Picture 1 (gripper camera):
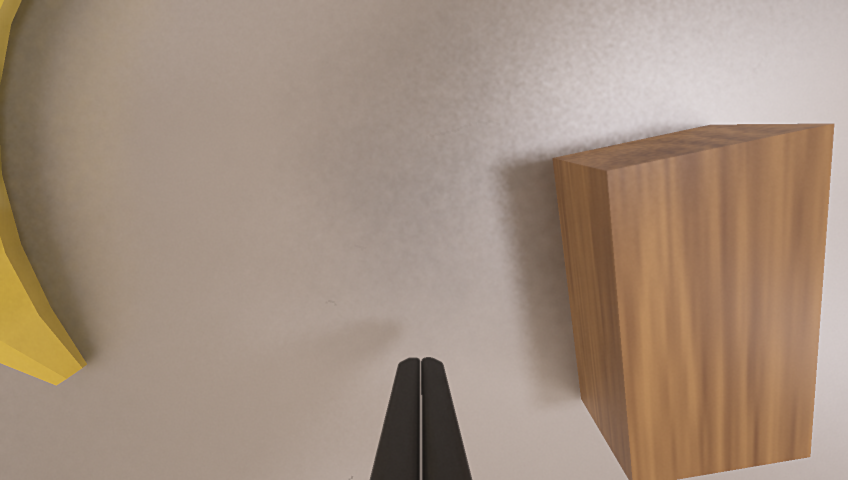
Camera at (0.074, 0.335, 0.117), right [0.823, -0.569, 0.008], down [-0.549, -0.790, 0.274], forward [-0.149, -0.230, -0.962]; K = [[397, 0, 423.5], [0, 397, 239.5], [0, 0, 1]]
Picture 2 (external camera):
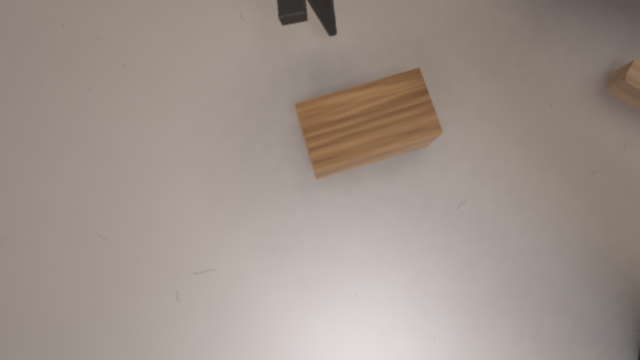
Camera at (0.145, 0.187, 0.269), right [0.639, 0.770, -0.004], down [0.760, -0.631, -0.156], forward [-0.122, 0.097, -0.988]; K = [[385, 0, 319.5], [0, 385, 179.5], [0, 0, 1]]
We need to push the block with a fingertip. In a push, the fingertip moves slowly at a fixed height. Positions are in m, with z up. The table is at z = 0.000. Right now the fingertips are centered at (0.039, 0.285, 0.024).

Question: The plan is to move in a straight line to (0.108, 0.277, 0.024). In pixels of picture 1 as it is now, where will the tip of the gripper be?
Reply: (667, 245)

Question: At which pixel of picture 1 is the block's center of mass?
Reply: (673, 298)

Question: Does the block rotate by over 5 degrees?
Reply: Yes
